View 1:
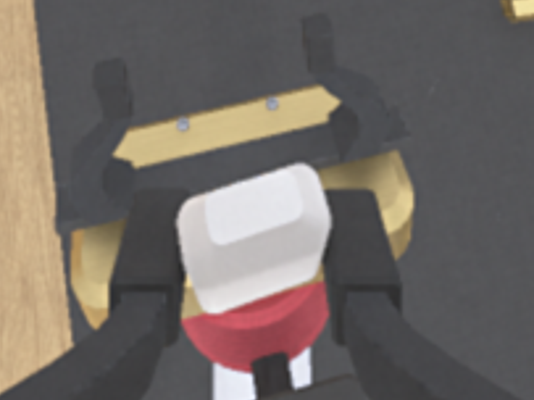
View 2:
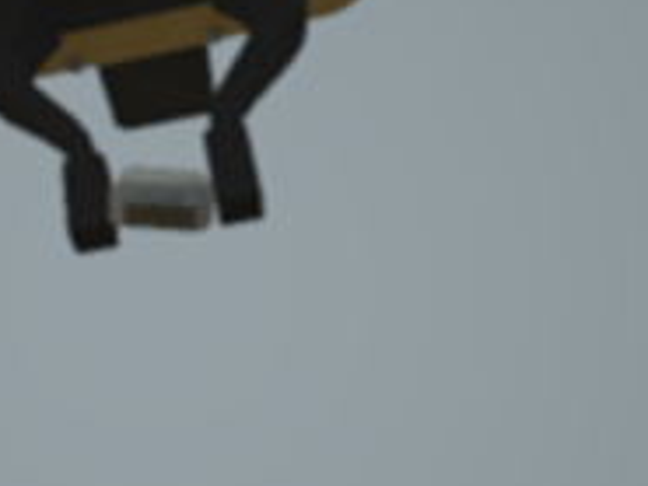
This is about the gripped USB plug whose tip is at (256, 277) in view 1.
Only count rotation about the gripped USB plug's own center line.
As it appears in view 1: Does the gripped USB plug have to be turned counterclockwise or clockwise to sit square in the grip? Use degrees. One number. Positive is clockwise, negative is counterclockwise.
16

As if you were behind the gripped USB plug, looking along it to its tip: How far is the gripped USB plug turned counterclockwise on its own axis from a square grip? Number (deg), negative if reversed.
16

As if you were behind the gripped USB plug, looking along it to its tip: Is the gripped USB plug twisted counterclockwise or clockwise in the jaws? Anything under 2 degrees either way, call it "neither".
Counterclockwise

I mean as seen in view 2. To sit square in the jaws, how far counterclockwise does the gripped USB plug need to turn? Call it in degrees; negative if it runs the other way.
16

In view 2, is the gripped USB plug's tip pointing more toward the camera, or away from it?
Toward
